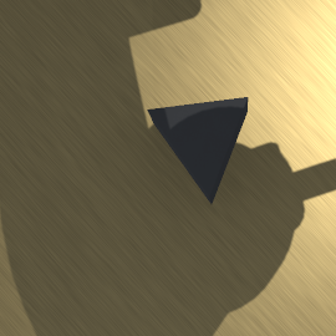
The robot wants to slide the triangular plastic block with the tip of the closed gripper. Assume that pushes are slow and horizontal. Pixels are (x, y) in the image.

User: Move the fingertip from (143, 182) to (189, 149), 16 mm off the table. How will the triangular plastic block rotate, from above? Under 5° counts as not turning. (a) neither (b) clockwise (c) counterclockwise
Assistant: a
